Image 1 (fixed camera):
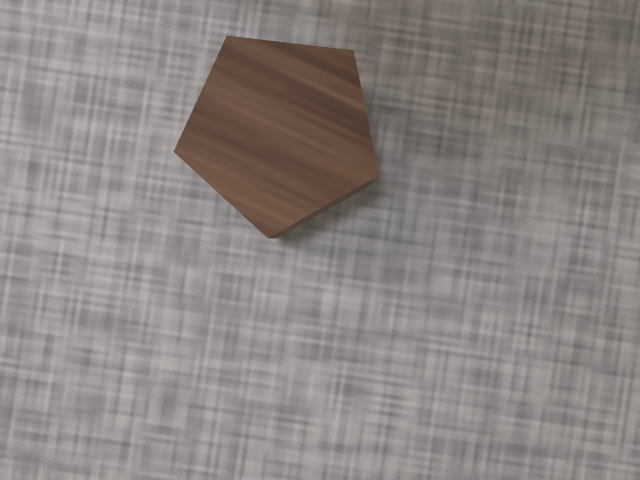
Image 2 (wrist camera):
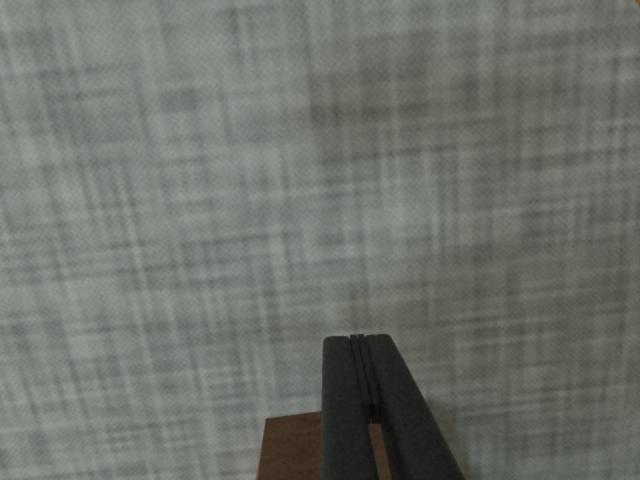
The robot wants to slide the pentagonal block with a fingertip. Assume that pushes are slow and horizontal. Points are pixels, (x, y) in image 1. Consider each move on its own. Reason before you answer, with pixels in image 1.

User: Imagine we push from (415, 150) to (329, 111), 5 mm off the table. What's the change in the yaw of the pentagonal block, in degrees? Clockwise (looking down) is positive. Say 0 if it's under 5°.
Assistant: Center of mass: (283, 139)
Looking along the push, its line passes 22 mm right of the center of mass.
Pushing on the right turns it counterclockwise.
Answer: -21

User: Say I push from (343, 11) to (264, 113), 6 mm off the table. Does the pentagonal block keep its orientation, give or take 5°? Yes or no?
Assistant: Center of mass: (283, 139)
Looking along the push, its line passes 16 mm right of the center of mass.
Pushing on the right turns it counterclockwise.
Answer: No

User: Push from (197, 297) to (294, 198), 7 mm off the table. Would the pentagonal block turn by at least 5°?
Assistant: Center of mass: (283, 139)
Looking along the push, its line passes 19 mm right of the center of mass.
Pushing on the right turns it counterclockwise.
Answer: Yes

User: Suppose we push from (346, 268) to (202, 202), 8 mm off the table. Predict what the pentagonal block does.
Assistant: Center of mass: (283, 139)
Looking along the push, its line passes 38 mm left of the center of mass.
Pushing on the left turns it clockwise.
Answer: It slides, and turns clockwise by about 35° (seen from above).

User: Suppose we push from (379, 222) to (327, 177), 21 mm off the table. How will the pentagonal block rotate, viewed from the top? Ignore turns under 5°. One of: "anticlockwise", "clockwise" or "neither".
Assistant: Center of mass: (283, 139)
Looking along the push, its line passes 1 mm left of the center of mass.
That leaves almost no lever to turn it.
Answer: neither
